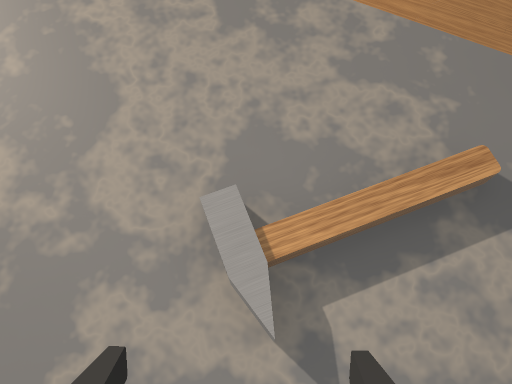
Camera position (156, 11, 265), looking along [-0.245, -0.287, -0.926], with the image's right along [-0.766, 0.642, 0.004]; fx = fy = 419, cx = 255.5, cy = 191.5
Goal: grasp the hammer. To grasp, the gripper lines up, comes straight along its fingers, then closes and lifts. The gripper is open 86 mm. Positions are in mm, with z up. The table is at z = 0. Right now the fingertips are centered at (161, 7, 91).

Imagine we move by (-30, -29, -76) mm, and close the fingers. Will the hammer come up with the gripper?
Yes

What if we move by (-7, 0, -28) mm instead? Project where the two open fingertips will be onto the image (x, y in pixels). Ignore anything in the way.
(156, 351) and (347, 354)
